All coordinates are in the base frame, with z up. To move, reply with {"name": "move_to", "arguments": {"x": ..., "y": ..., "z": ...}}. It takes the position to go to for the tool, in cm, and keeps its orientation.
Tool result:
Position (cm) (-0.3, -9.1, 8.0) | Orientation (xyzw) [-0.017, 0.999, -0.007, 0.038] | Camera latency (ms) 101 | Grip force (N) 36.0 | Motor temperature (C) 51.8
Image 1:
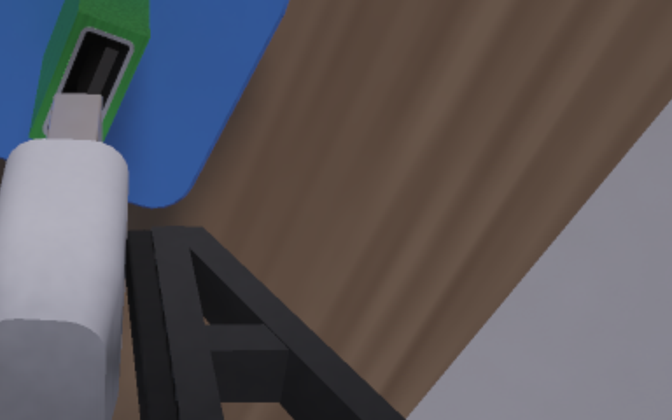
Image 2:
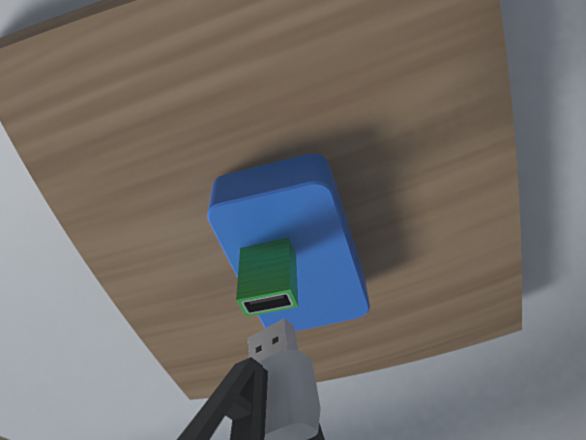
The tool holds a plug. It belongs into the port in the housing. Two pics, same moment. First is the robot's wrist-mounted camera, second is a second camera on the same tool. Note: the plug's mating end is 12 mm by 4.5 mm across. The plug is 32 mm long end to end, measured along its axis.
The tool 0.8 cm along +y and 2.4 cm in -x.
{"name": "move_to", "arguments": {"x": -2.7, "y": -8.3, "z": 8.0}}
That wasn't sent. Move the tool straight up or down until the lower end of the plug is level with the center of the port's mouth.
{"name": "move_to", "arguments": {"x": -0.3, "y": -9.1, "z": 7.0}}
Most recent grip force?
36.0 N
